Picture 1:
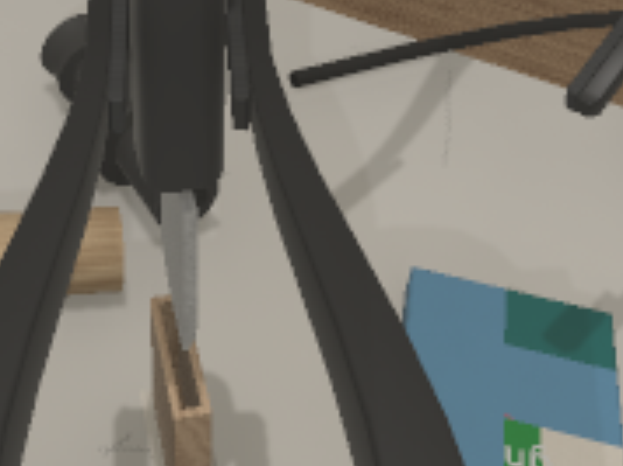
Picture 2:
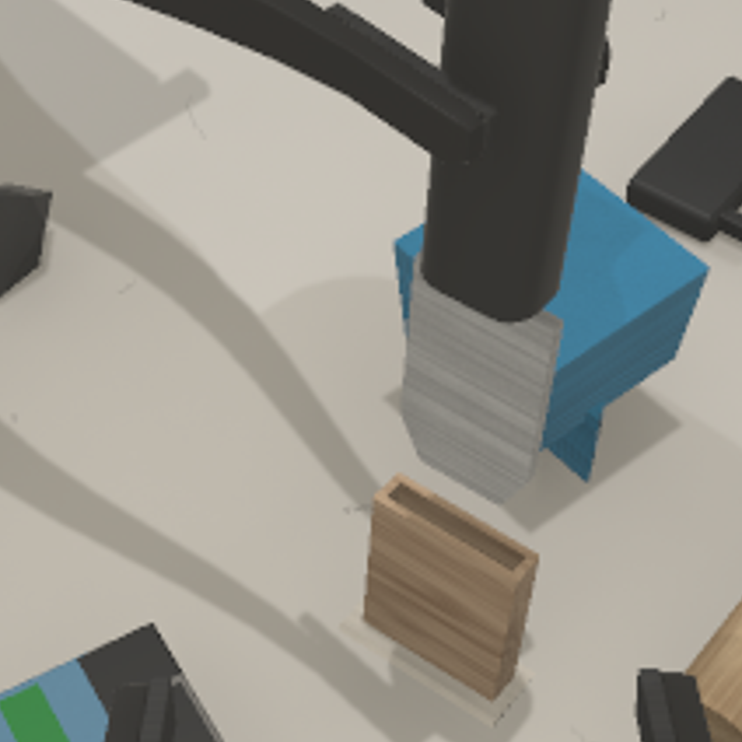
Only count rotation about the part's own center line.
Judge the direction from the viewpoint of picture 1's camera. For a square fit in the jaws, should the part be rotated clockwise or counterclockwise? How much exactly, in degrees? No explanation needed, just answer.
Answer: clockwise, 10°

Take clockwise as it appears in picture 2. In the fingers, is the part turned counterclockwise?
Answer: yes

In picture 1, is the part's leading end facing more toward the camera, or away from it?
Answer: away

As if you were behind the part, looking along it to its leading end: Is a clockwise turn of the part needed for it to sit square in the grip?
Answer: yes
